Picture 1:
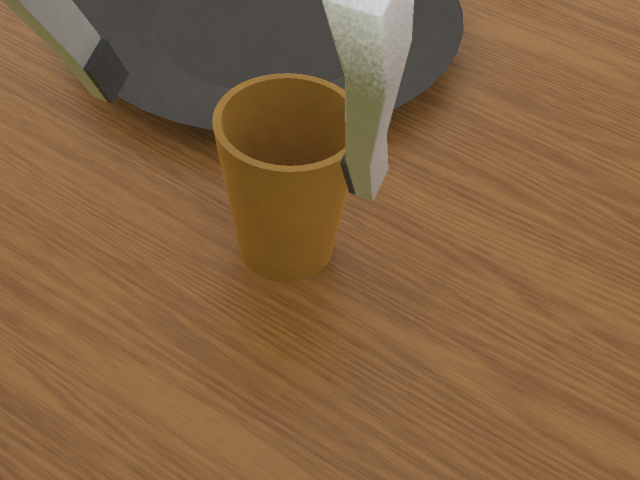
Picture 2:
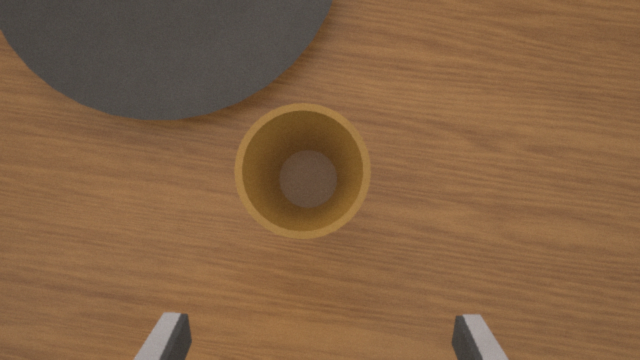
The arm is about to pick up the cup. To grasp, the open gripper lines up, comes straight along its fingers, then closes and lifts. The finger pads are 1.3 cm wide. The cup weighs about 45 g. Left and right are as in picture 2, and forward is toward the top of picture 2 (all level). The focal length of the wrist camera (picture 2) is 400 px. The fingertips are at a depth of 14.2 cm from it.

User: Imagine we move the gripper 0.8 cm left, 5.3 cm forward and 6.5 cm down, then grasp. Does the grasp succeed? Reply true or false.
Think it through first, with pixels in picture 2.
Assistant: Open fingertips: [217, 185] and [395, 186]
Their height above the table: 5.6 cm
Way in: clear.
The fingers overlap it by 2.8 cm from their tips.
Width at the pads: 5.9 cm
Once gripped, the pads press on it about 15° from head-on.
Weight: about 45 g
Center of mass: [306, 175]
The pads can hold that.
Answer: true

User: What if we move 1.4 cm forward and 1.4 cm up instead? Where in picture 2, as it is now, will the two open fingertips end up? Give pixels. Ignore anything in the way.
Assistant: [176, 296] and [467, 298]

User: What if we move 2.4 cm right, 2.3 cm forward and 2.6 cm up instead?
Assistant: [243, 275] and [561, 277]

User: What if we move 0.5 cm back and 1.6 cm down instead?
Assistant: [203, 327] and [439, 328]
